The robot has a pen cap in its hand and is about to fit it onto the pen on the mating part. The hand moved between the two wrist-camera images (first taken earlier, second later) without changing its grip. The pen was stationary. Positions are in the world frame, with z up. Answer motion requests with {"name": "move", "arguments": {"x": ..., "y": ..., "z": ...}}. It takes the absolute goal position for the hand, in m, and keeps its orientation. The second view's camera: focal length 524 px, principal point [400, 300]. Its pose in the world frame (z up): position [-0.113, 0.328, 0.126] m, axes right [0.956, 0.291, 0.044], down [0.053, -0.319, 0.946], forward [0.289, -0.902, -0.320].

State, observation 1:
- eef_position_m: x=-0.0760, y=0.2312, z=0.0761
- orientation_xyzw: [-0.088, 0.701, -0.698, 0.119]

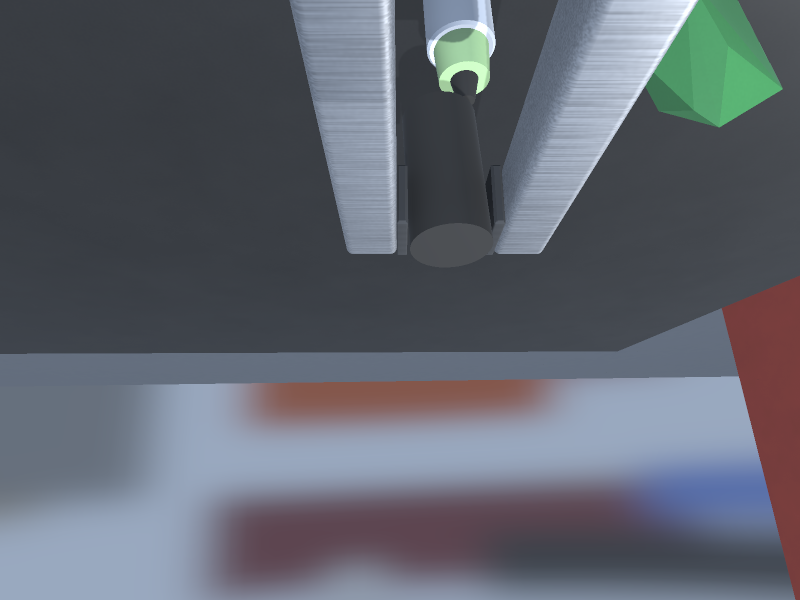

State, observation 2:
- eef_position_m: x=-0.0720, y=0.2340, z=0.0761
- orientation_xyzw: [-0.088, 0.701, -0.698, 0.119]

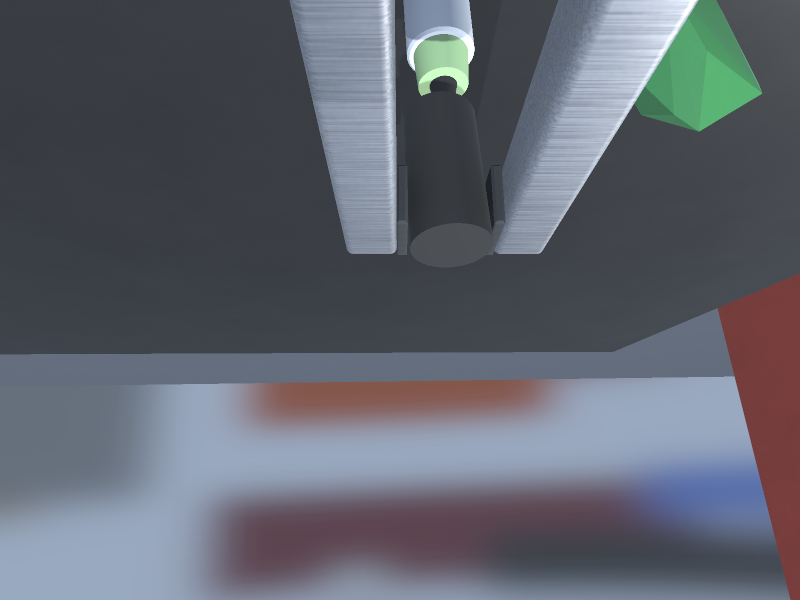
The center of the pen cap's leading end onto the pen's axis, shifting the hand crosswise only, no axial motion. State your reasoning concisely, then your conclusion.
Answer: Now at x=-0.0720, y=0.2340, z=0.0761
Move by x=0.0025, y=-0.0014, z=0.0000
x: -0.0720 + 0.0025 = -0.0695
y: 0.2340 - 0.0014 = 0.2326
z: 0.0761 + 0.0000 = 0.0761
=> {"name": "move", "arguments": {"x": -0.0695, "y": 0.2326, "z": 0.0761}}

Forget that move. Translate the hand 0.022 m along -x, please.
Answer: {"name": "move", "arguments": {"x": -0.0940, "y": 0.2340, "z": 0.0761}}

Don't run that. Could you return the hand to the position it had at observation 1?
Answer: {"name": "move", "arguments": {"x": -0.0760, "y": 0.2312, "z": 0.0761}}
